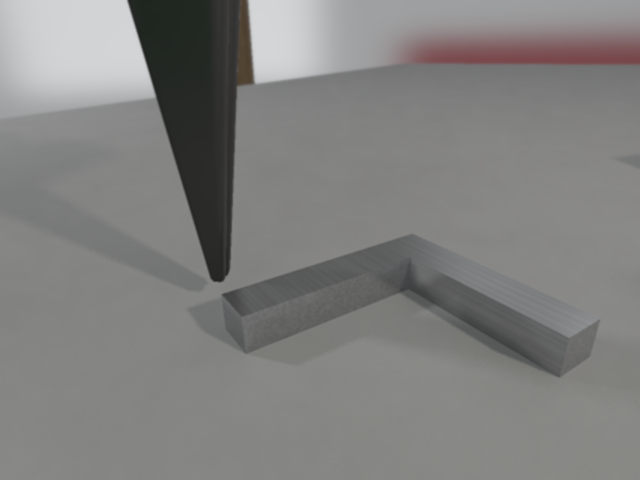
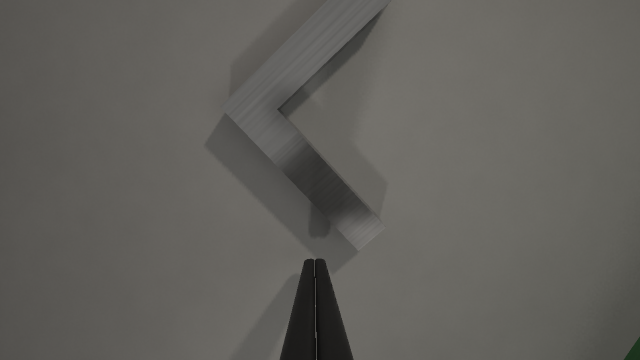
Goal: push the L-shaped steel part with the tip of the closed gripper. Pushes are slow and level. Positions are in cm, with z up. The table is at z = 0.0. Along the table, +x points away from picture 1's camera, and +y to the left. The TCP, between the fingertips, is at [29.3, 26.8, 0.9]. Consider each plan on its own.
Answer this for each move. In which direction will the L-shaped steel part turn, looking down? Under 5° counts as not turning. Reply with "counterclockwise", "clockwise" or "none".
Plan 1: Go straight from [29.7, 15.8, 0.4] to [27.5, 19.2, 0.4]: clockwise
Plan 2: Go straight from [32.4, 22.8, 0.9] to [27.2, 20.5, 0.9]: counterclockwise
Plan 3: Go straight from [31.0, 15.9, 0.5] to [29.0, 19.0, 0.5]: none
